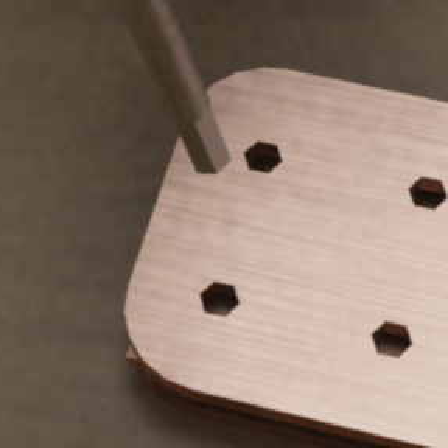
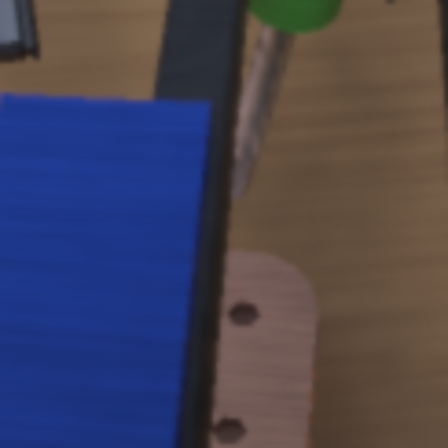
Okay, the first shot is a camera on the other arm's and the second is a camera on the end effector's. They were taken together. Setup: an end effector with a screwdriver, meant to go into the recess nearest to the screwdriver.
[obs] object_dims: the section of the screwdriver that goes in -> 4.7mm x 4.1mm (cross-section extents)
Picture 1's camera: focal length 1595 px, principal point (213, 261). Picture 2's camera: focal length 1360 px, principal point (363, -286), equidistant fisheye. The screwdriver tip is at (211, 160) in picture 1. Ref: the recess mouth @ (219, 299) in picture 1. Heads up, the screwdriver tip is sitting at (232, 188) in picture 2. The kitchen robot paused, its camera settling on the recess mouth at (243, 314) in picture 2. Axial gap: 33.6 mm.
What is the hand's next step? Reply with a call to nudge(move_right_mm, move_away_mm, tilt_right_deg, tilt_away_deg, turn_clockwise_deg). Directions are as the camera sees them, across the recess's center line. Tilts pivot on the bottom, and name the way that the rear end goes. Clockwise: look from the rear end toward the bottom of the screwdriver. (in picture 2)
nudge(0.0, 0.3, -13, 3, 3)
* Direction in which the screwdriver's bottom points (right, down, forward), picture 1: [0.24, 0.51, 0.82]
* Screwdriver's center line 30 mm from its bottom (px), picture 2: (272, 52)
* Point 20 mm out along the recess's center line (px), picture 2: (237, 242)
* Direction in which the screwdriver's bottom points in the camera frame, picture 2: [-0.24, 0.82, 0.52]
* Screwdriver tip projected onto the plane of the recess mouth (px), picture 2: (243, 315)
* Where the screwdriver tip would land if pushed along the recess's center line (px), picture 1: (220, 297)
